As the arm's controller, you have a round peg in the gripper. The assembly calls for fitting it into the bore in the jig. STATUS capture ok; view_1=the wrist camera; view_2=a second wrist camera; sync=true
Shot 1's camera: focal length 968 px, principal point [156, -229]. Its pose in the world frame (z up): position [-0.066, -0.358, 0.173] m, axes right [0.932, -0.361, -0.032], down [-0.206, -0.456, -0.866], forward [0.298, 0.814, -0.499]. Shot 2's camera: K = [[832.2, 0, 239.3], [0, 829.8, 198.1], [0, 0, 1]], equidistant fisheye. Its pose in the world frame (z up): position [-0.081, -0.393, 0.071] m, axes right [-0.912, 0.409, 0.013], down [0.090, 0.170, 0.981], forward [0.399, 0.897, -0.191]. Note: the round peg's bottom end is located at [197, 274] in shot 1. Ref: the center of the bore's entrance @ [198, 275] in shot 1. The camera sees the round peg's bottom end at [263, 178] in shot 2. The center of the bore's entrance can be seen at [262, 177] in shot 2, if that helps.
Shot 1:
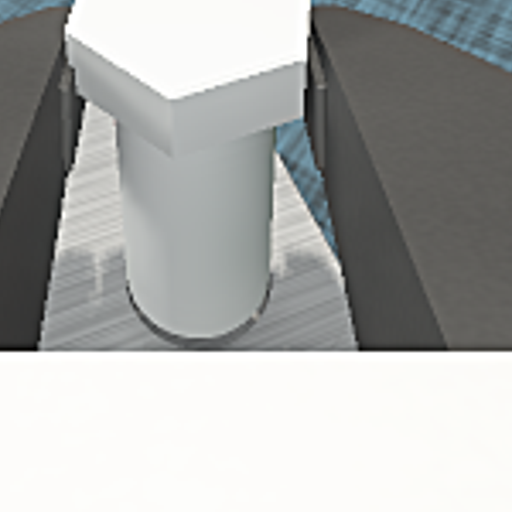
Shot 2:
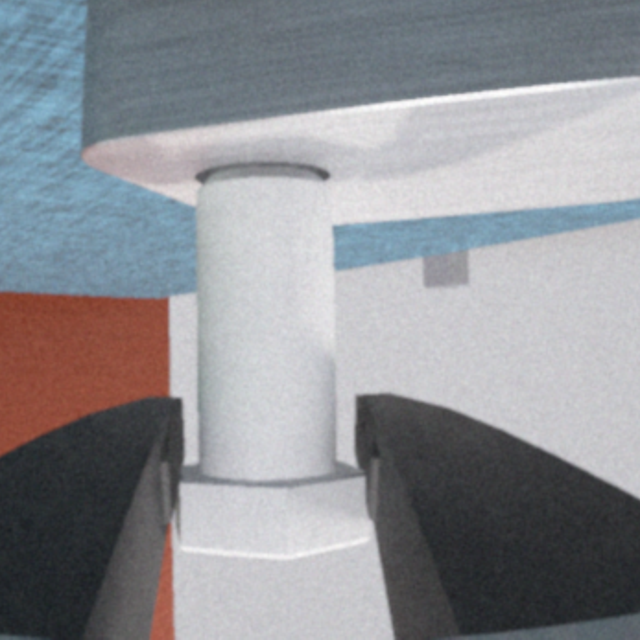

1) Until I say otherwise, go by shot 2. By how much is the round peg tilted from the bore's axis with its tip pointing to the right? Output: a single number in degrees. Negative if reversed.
0
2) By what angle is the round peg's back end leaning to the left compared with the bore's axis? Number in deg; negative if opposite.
0
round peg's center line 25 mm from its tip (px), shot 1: [196, 155]
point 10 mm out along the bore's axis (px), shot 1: [197, 230]
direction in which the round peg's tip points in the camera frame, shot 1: [0.03, 0.87, 0.50]
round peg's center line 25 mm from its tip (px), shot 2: [266, 348]
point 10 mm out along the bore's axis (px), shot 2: [264, 244]
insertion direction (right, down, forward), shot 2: [-0.01, -0.98, 0.19]
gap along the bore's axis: 0.2 mm
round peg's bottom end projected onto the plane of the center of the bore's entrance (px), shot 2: [263, 177]
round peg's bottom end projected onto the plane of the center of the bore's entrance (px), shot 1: [197, 275]
